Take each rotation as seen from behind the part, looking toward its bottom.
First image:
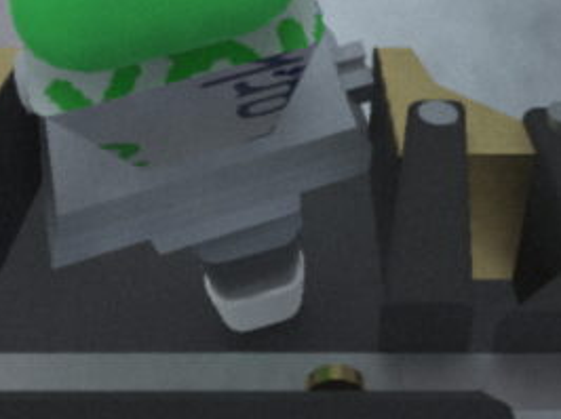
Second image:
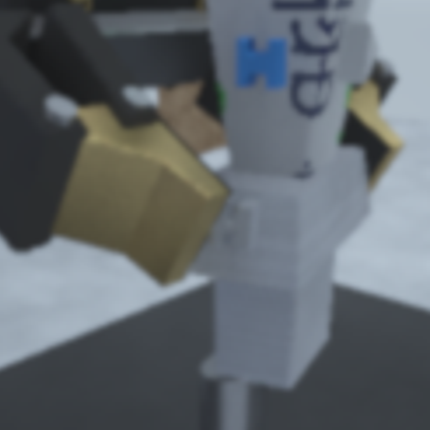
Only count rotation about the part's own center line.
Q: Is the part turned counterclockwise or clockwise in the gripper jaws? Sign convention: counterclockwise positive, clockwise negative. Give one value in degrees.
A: 17
